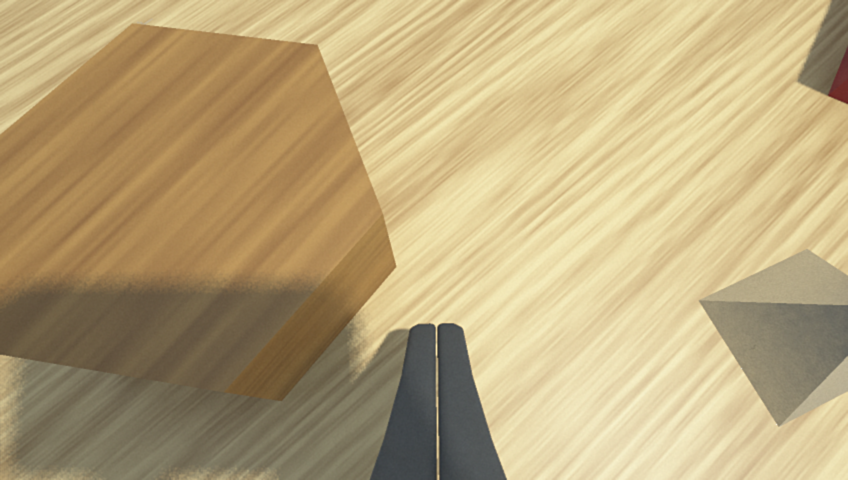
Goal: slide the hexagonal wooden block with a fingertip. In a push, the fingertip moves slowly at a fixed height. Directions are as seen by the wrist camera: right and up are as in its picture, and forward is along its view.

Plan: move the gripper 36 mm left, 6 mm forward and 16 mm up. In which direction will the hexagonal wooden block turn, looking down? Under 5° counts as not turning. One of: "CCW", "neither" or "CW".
neither

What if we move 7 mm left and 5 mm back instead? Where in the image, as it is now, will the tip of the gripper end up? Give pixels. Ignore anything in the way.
[405, 333]

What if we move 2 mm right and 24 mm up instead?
[443, 219]

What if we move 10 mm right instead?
[480, 330]

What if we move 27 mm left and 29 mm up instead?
[313, 200]
